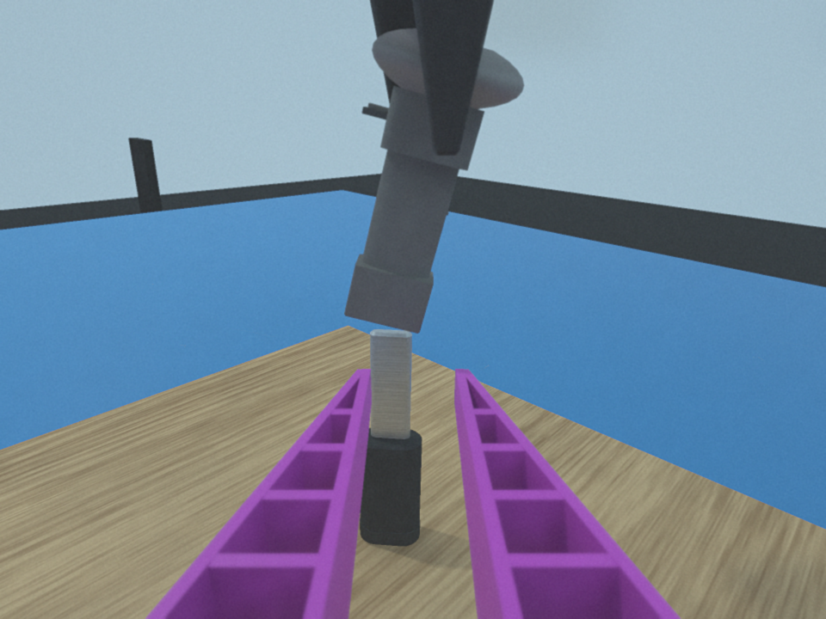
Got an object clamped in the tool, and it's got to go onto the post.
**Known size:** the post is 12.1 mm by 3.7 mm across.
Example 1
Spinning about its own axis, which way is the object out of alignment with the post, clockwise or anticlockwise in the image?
It's out anticlockwise.

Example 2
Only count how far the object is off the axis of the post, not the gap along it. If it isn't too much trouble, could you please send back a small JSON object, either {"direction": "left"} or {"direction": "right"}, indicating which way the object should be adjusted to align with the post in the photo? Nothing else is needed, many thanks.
{"direction": "right"}

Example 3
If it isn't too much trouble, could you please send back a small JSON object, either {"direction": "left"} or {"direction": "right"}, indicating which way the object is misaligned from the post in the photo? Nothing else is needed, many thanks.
{"direction": "left"}

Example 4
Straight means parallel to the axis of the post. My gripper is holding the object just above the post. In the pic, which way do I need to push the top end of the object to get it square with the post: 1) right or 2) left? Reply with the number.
2

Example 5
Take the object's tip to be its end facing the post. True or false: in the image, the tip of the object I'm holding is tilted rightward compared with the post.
False

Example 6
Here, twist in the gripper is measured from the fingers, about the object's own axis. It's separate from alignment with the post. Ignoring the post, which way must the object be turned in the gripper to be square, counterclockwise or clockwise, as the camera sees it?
It must be turned counterclockwise in the gripper.

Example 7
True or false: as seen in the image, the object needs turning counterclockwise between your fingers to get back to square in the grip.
True

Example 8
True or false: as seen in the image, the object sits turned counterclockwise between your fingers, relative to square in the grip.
False

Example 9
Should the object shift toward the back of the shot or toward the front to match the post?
Toward the back

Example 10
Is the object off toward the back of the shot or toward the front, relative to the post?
Toward the front
